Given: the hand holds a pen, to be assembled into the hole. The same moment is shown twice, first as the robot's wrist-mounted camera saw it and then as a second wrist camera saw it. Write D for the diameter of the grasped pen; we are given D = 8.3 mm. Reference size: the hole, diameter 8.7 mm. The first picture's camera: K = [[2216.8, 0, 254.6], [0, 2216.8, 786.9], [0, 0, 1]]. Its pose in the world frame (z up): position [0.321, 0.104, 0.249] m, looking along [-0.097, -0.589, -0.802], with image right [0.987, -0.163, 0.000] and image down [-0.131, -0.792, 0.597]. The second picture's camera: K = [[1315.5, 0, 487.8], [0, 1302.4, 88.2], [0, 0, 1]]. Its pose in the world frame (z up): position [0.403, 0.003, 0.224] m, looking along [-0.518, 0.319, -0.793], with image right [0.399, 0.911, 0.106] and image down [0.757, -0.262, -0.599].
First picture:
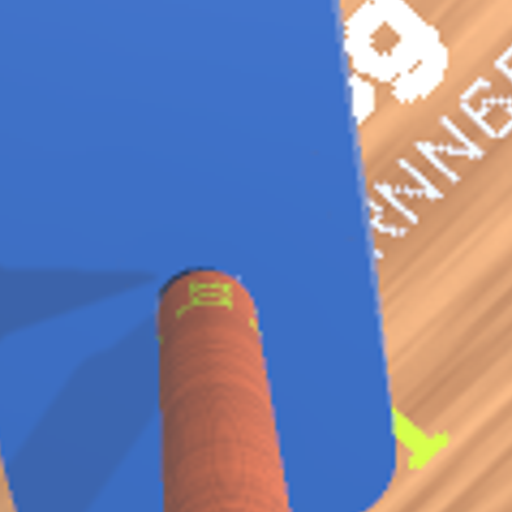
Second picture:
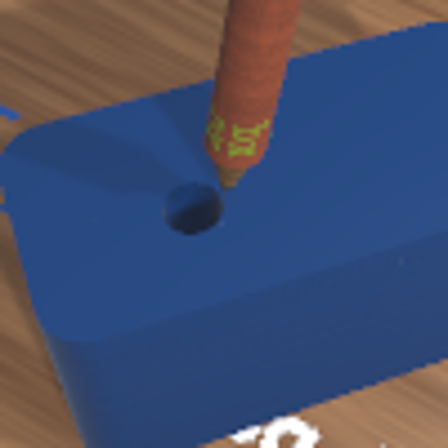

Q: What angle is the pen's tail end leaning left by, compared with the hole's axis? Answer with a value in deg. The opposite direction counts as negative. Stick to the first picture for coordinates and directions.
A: -2
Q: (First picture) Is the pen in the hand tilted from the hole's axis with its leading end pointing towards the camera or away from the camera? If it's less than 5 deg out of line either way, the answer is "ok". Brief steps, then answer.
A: If it were straight, the pen would be seen about 24° from end-on
It's seen about 15° from end-on
Its tail end leans 24 - 15 = 9° towards the camera, so its leading end points away from the camera
So: away
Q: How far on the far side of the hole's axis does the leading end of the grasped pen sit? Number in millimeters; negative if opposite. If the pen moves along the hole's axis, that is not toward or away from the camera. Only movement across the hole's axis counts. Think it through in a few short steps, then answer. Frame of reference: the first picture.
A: The first picture: leading end at (202, 279), hole at (201, 312)
The second picture: leading end at (225, 191), hole at (192, 208)
Let g be the gap along the axis, d the offset away from the first picture's camera, and s the offset to the right in the first picture
s ≈ 0.0 mm
In the first picture it looks -2.9 mm out along the axis: 0.42 g + 0.91 d = -2.9
In the second picture it looks 1.7 mm out along the axis: 0.53 g + 0.05 d - 0.85 s = 1.7
Solving: g = 3.7 mm, d = -4.9 mm
So: -4.9
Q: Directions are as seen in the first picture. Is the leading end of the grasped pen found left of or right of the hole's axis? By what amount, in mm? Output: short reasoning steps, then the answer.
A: Leading end at (202, 279), hole at (201, 312)
Gap along the axis ≈ 3.6 mm
Pushed straight in, it lands at (203, 263)
Its miss has a component of 0.1 px right
Scale that way ≈ 11.03 px/mm
Offset = 0.1 / 11.03 = 0.0 mm
So: 0.0 mm
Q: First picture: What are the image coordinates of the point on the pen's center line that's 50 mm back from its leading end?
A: (222, 472)
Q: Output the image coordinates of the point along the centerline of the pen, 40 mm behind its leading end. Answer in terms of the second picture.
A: (261, 18)
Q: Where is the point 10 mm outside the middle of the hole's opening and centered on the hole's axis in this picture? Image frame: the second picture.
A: (187, 169)
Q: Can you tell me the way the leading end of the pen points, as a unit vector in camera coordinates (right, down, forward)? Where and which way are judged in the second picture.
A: [-0.26, 0.57, 0.78]
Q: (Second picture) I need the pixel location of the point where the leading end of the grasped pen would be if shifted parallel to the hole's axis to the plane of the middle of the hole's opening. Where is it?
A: (226, 204)
